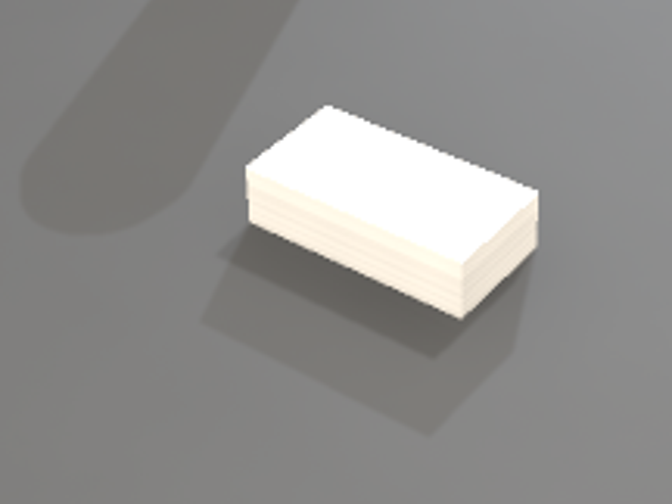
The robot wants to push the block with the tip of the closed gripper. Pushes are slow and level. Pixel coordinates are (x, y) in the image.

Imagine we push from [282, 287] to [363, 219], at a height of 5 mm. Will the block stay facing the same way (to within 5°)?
No
